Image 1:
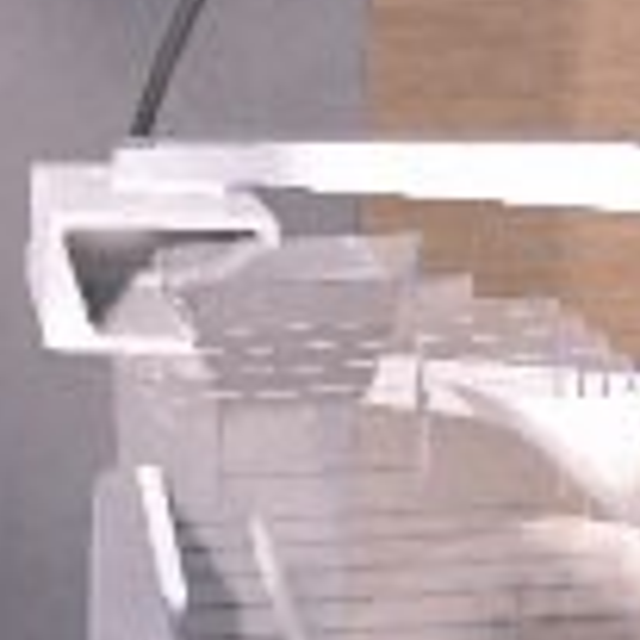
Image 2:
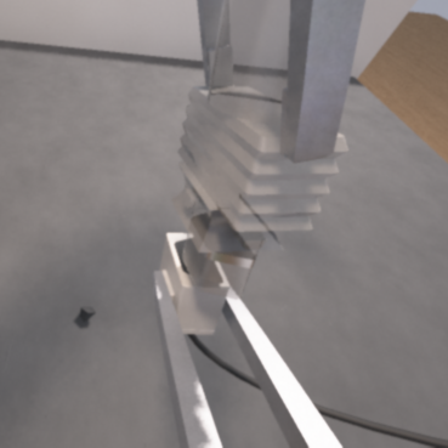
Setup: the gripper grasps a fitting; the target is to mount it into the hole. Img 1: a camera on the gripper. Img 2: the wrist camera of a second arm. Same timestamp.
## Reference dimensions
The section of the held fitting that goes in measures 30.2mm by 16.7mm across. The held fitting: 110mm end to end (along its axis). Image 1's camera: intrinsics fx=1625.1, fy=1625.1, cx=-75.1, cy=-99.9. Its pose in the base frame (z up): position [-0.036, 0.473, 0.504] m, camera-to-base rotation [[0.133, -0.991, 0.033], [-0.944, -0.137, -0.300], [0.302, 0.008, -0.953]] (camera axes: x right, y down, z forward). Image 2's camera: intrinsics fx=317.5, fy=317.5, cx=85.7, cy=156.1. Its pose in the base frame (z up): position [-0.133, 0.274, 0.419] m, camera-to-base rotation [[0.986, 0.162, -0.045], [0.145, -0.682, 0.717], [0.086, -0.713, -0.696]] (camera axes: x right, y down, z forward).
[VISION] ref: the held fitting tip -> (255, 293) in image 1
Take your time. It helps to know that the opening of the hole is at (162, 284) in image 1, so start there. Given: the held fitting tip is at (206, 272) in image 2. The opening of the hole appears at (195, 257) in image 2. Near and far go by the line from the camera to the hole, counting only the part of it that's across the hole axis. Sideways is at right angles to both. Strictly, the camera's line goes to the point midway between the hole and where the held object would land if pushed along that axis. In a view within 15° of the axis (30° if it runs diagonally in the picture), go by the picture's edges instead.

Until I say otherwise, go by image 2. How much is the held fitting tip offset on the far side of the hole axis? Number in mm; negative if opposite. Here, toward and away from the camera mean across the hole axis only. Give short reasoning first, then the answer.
Image 2: leading end at (206, 272), hole at (195, 257)
Image 1: leading end at (255, 293), hole at (162, 284)
Let g be the gap along the axis, d the offset away from image 2's camera, and s the offset to the right in image 2
s ≈ 6.2 mm
In image 2 it looks -4.5 mm out along the axis: 0.75 g + 0.66 d - 0.02 s = -4.5
In image 1 it looks 7.4 mm out along the axis: 0.33 g - 0.79 d - 0.51 s = 7.4
Solving: g = 4.3 mm, d = -11.6 mm
=> -11.6
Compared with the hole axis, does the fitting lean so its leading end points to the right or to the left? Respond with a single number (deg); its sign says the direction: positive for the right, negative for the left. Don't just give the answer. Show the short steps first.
Leading end at (206, 272)
50 mm back along its center line: (234, 173)
If it were straight, that would be at (234, 173)
The difference has a component of 0.0 px to the left
At about 3.02 px/mm, that's 0.0 / 3.02 = 0.0 mm
Its rear end leans asin(0.0 / 50) = 0° that way
=> 0
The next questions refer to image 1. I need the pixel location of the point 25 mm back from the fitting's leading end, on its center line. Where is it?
(296, 350)
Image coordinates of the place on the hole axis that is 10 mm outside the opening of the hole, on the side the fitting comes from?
(173, 304)
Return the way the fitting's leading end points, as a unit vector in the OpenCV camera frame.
[-0.01, -0.06, 1.00]
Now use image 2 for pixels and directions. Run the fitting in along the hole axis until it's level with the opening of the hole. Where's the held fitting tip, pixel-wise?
(204, 279)
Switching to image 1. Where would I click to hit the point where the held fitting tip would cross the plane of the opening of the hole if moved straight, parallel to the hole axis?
(249, 284)
